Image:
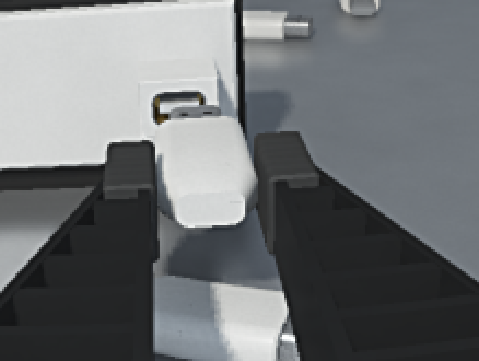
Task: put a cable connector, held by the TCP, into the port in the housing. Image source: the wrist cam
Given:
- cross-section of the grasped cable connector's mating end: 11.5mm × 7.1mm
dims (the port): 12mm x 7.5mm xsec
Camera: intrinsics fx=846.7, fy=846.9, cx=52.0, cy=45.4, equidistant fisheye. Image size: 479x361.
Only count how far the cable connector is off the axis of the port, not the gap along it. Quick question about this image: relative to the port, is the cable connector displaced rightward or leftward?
It's displaced rightward.

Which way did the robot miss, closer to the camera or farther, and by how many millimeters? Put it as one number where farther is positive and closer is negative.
-1.5 mm

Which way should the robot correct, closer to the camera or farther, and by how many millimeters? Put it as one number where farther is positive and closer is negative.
+1.5 mm
